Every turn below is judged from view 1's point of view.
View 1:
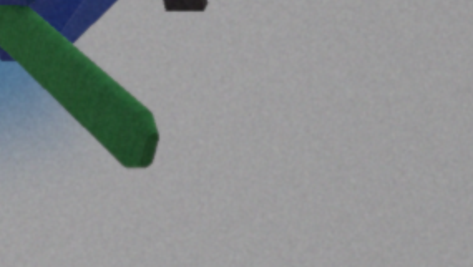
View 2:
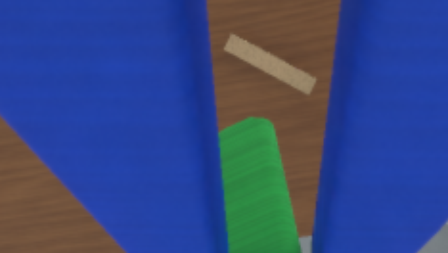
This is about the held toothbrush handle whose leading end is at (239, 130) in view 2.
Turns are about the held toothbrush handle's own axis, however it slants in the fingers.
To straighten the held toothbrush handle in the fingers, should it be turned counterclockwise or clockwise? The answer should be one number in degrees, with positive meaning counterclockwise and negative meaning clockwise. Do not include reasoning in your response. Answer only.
24
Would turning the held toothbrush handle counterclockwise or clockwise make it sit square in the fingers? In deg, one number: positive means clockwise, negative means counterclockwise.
-24
